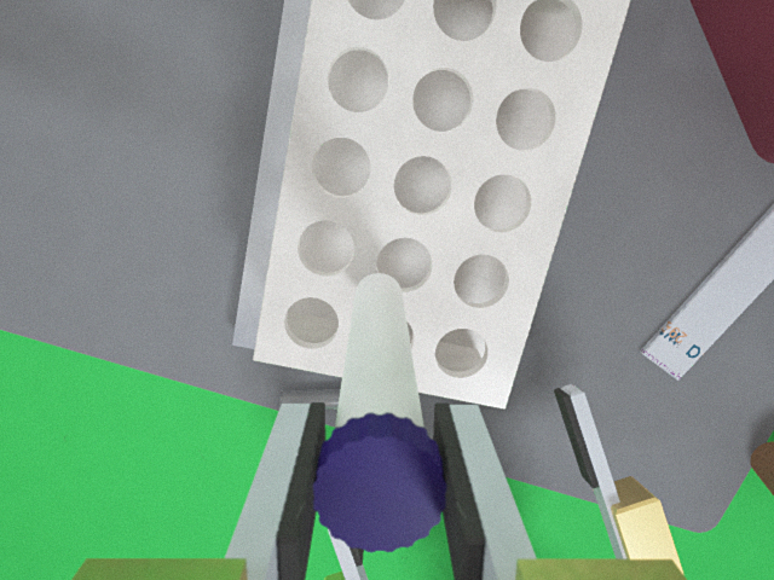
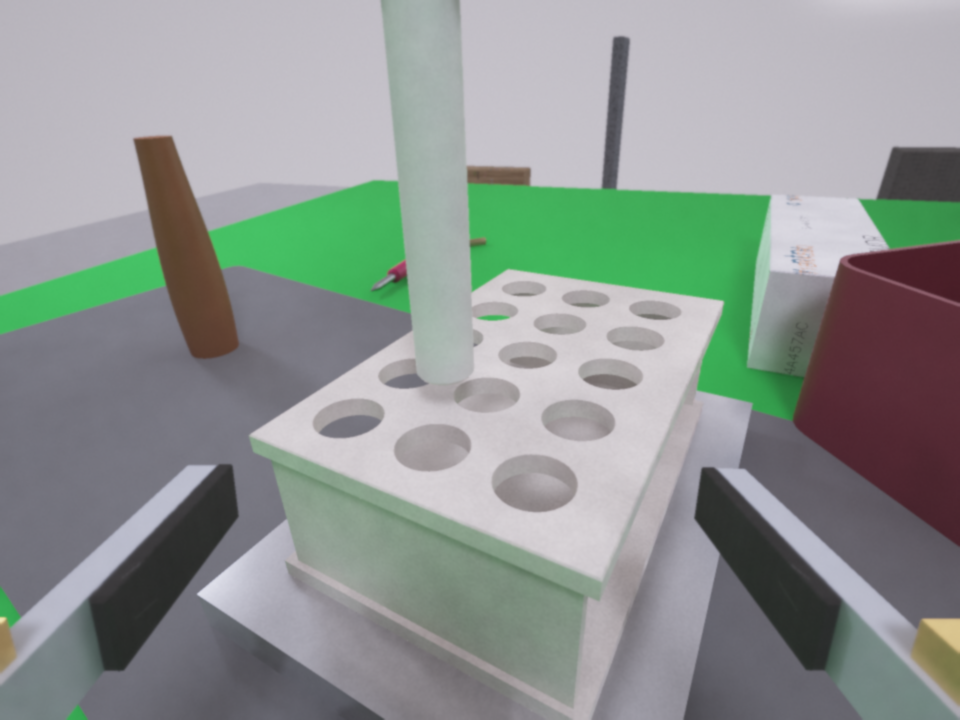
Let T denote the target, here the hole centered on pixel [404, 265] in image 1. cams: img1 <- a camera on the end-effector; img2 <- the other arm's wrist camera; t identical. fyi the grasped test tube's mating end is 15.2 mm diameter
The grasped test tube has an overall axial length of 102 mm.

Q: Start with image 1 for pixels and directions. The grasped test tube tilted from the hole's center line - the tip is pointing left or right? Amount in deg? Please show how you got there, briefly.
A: Tip at (378, 295)
50 mm back along its center line: (379, 353)
If it were straight, that would be at (379, 353)
The difference has a component of 0.0 px right
At about 4.3 px/mm, that's 0.0 / 4.3 = 0.0 mm
Its tail end leans asin(0.0 / 50) = 0° that way
So: 0°
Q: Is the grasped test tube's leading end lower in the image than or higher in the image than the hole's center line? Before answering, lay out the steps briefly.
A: Tip at (378, 295), hole at (404, 265)
Gap along the axis ≈ 10.0 mm
Pushed straight in, it lands at (378, 287)
Its miss has a component of 21.9 px down in the image
Scale that way ≈ 2.87 px/mm
Offset = 21.9 / 2.87 = 7.6 mm
So: lower
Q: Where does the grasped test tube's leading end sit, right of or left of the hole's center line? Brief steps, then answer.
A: Tip at (378, 295), hole at (404, 265)
Gap along the axis ≈ 10.0 mm
Pushed straight in, it lands at (378, 287)
Its miss has a component of 25.8 px left
Scale that way ≈ 2.96 px/mm
Offset = 25.8 / 2.96 = 8.7 mm
So: left
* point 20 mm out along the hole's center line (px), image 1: (407, 279)
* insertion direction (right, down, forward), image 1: [-0.01, -0.27, 0.96]
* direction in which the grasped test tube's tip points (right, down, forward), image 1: [-0.01, -0.27, 0.96]
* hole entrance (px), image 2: (486, 394)
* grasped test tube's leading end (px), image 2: (445, 372)
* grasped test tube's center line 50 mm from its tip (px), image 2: (432, 173)
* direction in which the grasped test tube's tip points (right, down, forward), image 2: [0.03, 0.88, 0.47]
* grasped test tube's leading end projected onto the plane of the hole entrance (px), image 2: (448, 404)
